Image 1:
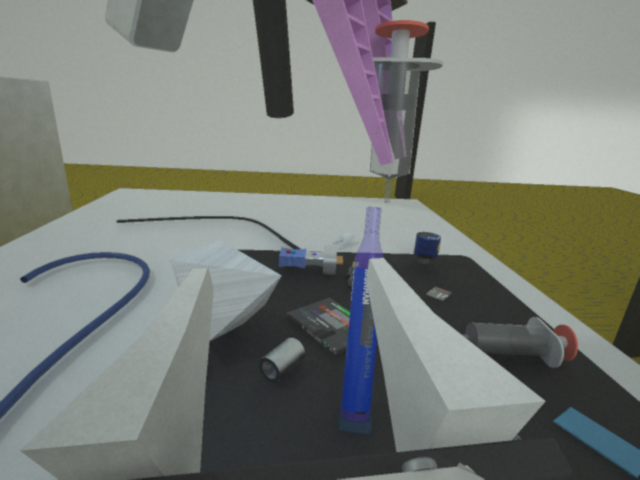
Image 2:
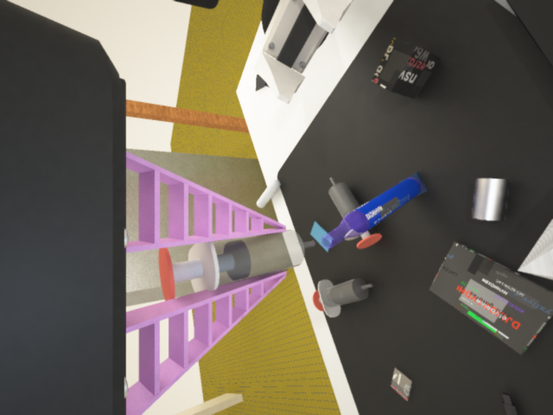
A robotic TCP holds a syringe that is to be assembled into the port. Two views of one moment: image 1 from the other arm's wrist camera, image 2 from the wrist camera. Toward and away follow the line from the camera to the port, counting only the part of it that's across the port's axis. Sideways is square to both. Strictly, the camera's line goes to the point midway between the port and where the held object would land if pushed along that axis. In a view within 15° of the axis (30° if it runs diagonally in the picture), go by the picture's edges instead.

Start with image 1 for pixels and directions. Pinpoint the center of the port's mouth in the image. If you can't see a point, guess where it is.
(374, 207)

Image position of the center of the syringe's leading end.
(387, 202)

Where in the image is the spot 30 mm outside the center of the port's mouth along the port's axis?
(379, 152)

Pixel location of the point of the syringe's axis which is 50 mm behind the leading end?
(395, 102)

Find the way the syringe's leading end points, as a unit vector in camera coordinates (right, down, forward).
[-0.03, 0.96, 0.27]

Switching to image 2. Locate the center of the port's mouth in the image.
(326, 242)

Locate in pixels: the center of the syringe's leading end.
(313, 243)

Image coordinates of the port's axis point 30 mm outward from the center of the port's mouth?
(289, 266)

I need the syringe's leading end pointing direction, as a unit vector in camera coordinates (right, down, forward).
[0.83, -0.08, 0.55]

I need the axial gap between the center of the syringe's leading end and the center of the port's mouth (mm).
3 mm

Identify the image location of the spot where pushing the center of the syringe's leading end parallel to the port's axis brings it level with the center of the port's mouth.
(317, 241)

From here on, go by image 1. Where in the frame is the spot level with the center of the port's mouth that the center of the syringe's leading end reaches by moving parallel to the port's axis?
(386, 208)

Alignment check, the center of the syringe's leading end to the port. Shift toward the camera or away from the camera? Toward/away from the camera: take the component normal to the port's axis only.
away

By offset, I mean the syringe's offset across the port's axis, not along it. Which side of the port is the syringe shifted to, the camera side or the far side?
The camera side, 2 mm.

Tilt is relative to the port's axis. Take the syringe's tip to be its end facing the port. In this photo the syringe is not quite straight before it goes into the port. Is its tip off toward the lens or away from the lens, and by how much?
Away from the lens, 15°

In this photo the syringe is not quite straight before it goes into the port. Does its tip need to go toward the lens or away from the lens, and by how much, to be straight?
Toward the lens, 15°

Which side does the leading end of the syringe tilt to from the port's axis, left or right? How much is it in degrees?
right, 1°

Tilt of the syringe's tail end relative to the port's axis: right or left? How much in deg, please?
left, 1°

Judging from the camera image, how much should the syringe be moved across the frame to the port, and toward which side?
7 mm toward the left

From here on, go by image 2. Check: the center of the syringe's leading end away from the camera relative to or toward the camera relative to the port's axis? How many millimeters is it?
away, 6 mm

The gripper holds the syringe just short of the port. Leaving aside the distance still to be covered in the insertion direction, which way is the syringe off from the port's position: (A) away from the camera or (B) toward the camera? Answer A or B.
A

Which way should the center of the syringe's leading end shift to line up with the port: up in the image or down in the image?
down

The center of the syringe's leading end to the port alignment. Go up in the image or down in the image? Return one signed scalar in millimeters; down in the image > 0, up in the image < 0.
4
